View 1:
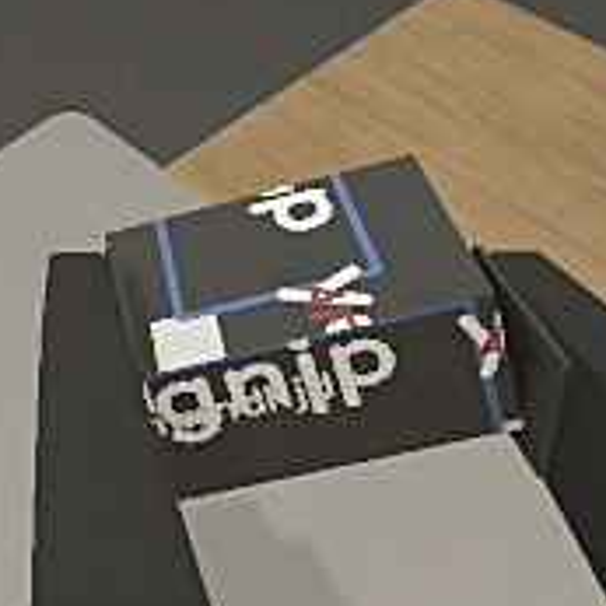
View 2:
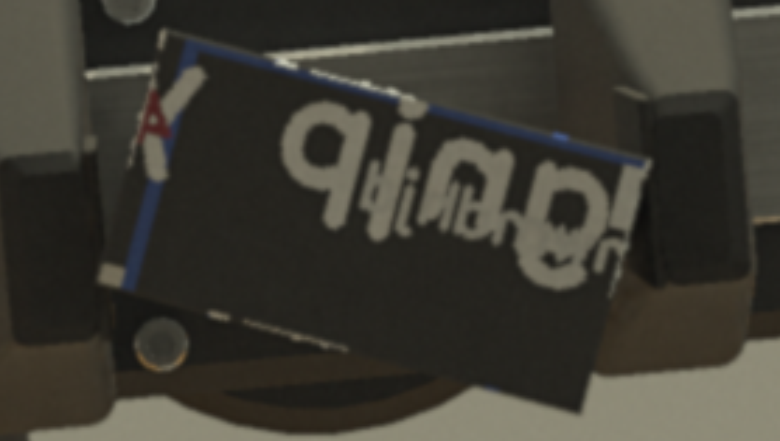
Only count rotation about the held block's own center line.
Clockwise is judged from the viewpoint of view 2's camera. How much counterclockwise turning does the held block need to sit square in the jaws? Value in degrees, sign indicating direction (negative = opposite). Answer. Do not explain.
20
